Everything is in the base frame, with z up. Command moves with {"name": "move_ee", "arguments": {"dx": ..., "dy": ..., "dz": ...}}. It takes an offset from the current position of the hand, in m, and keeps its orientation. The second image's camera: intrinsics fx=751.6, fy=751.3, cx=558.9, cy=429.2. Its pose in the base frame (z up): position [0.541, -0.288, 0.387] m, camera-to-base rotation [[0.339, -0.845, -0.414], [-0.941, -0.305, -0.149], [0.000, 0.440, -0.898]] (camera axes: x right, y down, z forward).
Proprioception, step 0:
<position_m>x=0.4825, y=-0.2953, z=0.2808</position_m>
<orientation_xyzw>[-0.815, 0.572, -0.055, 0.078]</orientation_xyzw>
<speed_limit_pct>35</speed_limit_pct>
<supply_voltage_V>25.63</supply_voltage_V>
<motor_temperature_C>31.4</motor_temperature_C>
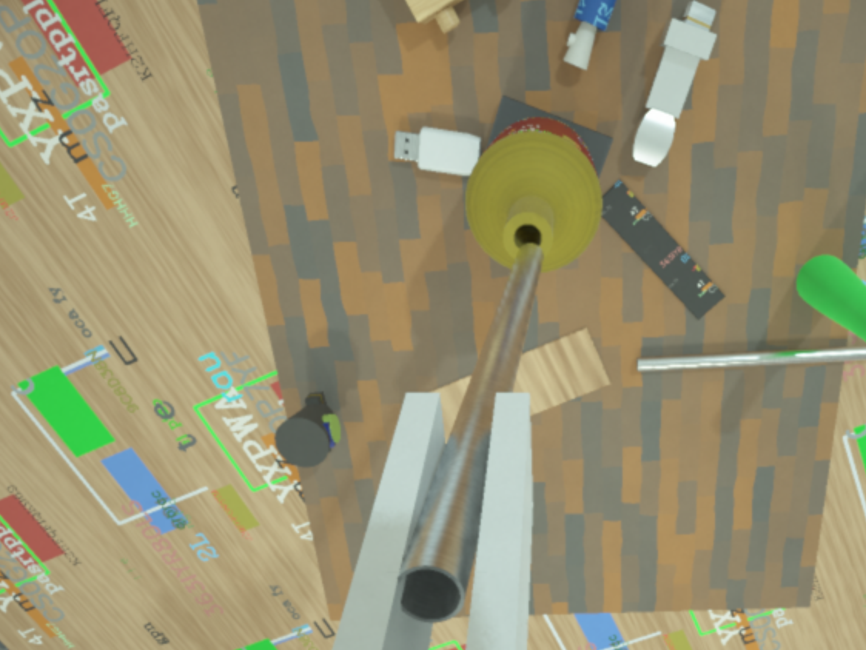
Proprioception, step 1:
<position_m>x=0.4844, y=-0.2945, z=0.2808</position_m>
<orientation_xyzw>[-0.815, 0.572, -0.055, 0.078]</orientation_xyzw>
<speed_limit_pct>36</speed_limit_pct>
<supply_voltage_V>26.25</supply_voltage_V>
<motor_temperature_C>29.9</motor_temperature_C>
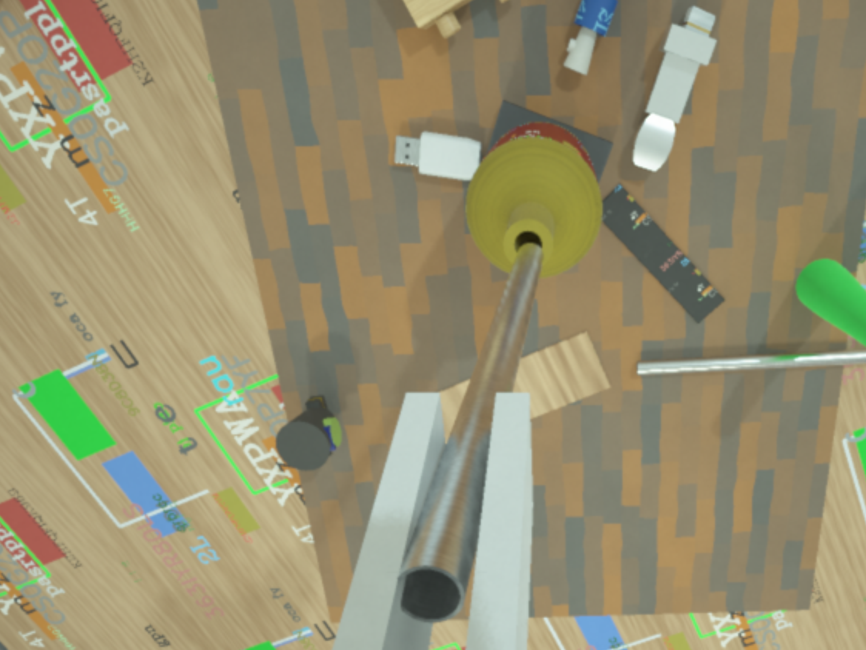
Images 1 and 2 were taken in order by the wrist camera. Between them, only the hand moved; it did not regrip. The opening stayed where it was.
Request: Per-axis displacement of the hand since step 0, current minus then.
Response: x=0.0019, y=0.0008, z=0.0000
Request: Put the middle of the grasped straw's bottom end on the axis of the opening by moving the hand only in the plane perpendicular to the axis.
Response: {"name": "move_ee", "arguments": {"dx": 0.0005, "dy": 0.0013, "dz": 0.0000}}
